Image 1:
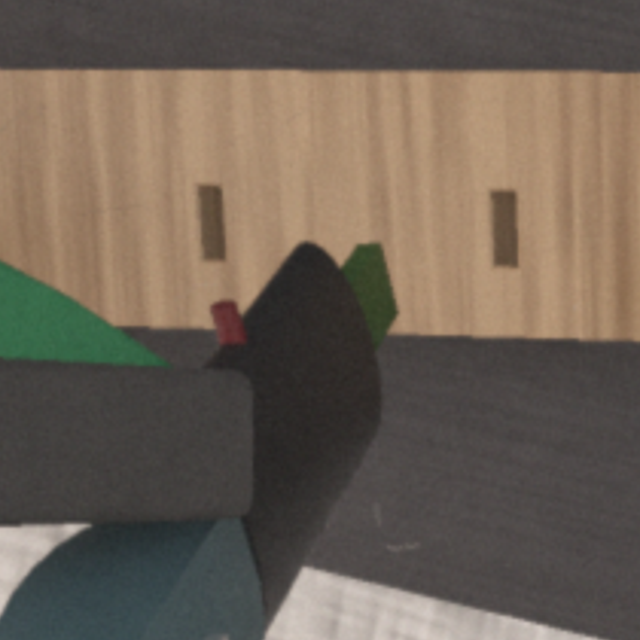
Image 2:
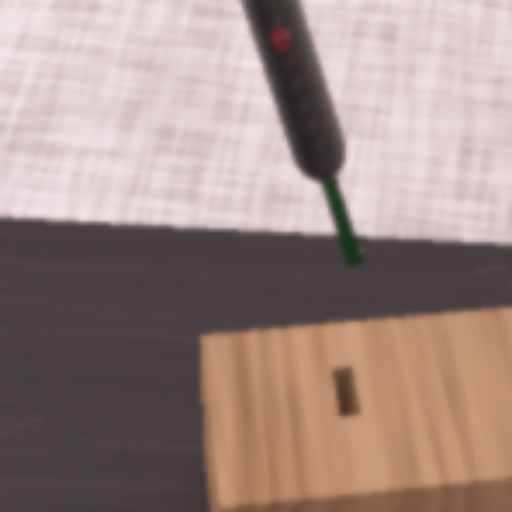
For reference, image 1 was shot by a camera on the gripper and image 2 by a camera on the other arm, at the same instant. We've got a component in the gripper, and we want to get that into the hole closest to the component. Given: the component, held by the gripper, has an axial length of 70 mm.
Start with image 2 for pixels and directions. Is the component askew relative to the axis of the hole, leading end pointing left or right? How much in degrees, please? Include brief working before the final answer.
Leading end at [352, 252]
20 mm back along its center line: [301, 95]
If it were straight, that would be at [357, 122]
The difference has a component of 58.4 px left
At about 9.53 px/mm, that's 58.4 / 9.53 = 6.1 mm
Its back end leans asin(6.1 / 20) = 18° that way, so its leading end points right
So: right, 18 deg

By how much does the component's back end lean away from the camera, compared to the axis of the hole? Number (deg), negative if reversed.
+17

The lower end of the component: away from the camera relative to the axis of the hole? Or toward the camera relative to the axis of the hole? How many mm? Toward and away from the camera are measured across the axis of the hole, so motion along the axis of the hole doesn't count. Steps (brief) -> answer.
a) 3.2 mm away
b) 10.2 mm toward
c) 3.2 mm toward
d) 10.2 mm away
Image 2: leading end at [352, 252], hole at [345, 390]
Image 1: leading end at [379, 277], hole at [503, 229]
Let g be the gap along the axis, d the offset away from image 2's camera, and s the offset to the right in image 2
s ≈ 0.1 mm
In image 2 it looks 15.0 mm out along the axis: 0.62 g + 0.79 d = 15.0
In image 1 it looks 3.1 mm across the axis (down is positive): 0.97 d - 0.26 s = 3.1
Solving: g = 20.1 mm, d = 3.2 mm
So: a

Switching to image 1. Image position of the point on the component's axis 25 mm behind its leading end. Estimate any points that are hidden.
[291, 412]

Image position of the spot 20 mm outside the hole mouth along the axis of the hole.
[384, 239]

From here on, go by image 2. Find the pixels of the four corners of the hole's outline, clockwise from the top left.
[331, 367], [352, 365], [360, 413], [339, 415]

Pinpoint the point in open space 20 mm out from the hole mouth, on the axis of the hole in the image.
[350, 274]

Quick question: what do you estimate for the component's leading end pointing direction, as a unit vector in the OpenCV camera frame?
[0.26, 0.88, 0.40]

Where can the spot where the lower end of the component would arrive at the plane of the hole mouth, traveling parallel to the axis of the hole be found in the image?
[347, 367]

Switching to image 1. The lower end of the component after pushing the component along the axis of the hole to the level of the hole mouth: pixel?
[498, 264]
